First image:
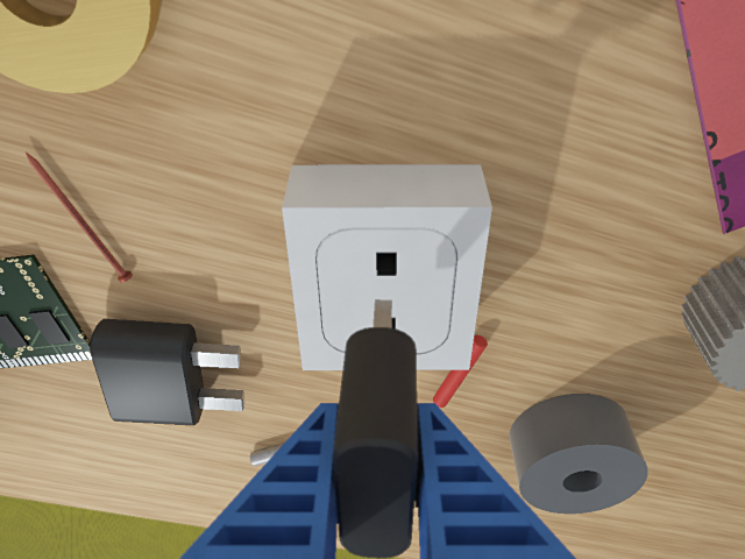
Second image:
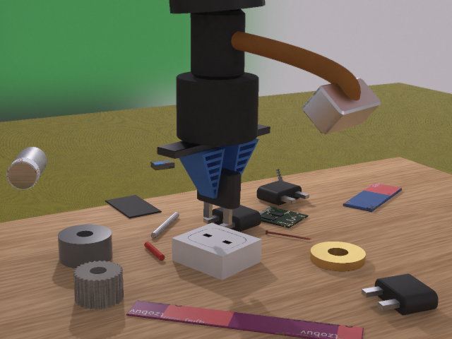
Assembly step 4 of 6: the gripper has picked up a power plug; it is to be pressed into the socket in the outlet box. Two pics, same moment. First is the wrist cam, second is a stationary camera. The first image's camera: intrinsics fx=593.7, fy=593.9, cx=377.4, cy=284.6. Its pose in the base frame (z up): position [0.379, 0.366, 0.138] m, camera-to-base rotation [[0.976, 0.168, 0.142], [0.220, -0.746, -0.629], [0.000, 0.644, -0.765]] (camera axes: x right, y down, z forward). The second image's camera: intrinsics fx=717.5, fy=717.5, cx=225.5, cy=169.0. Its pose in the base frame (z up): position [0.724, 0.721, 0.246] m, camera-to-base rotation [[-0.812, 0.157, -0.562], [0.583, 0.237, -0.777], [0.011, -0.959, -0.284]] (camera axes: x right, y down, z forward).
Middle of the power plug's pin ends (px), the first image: [383, 341]
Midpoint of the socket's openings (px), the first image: [386, 297]
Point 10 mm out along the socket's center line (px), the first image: [386, 323]
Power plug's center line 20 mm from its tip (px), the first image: [379, 407]
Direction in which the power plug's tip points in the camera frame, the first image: [0.04, -0.64, 0.76]
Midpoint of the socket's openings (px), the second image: [217, 238]
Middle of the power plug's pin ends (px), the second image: [217, 220]
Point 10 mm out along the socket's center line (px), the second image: [217, 227]
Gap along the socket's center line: 15.7 mm
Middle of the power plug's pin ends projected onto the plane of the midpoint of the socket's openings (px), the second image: [217, 238]
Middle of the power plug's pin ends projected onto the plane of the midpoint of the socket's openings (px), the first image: [382, 299]

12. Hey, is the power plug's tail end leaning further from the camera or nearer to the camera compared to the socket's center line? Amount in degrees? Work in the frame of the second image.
2° further

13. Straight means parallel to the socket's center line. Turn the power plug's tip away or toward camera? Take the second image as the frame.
away

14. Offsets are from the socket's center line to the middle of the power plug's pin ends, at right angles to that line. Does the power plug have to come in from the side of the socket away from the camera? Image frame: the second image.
Yes

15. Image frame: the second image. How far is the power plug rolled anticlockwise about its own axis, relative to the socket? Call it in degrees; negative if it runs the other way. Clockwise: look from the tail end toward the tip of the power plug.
0

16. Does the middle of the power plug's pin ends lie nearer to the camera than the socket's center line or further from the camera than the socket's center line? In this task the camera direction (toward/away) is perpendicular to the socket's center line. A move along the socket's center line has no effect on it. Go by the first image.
Further
